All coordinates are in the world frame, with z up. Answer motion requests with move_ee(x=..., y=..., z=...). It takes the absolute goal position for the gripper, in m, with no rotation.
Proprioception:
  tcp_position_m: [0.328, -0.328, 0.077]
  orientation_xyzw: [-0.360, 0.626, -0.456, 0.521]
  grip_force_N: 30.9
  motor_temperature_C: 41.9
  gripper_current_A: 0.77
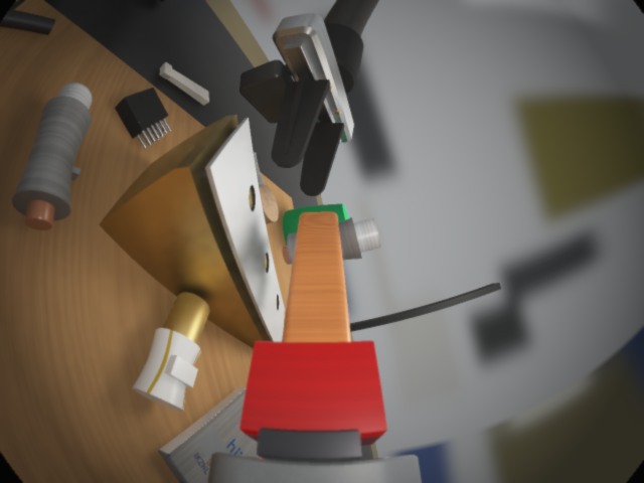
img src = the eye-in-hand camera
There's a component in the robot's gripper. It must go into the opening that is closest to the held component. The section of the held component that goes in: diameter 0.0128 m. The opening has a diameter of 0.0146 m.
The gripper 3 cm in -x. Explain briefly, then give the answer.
Now at [0.328, -0.328, 0.077]
Move by [-0.030, 0.000, 0.000]
x: 0.328 - 0.030 = 0.298
y: -0.328 + 0.000 = -0.328
z: 0.077 + 0.000 = 0.077
=> move_ee(x=0.298, y=-0.328, z=0.077)
